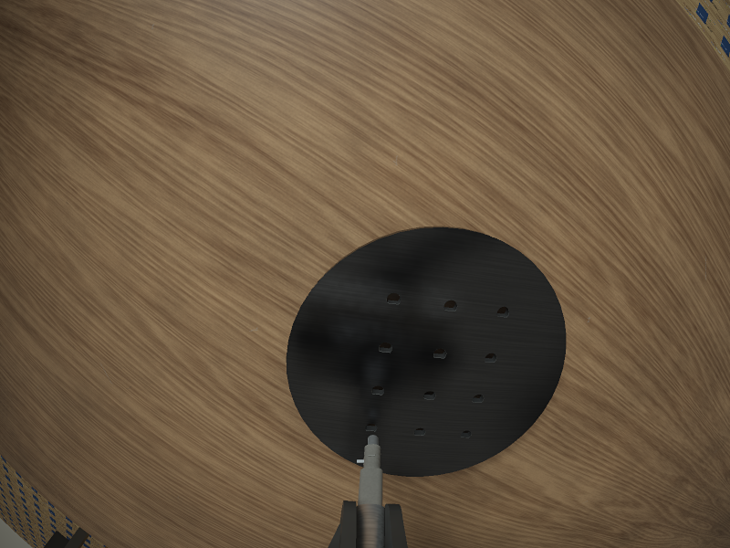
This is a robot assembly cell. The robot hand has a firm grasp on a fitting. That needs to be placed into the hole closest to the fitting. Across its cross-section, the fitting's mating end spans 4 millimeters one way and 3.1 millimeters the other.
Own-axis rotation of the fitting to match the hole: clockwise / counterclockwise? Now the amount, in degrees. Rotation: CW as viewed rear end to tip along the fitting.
Unclear from this view: probably between 20.0° clockwise and 12.0° counterclockwise. I'd look again from closer, or from another side.
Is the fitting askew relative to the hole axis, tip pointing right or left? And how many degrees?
Right, 1.0°
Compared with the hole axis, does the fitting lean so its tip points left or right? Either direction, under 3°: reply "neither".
neither
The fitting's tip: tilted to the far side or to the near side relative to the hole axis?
Near side
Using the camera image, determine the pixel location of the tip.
(373, 438)
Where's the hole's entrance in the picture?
(371, 428)
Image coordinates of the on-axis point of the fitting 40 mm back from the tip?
(369, 524)
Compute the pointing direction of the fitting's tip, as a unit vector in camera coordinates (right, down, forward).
[0.05, -0.32, 0.95]
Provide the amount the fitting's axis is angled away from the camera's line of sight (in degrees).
45.5°
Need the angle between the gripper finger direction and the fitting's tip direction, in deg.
2.0°
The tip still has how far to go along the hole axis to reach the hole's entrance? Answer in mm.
5 mm
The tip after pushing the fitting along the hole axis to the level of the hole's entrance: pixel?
(373, 429)
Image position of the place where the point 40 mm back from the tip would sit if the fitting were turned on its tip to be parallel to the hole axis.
(371, 519)
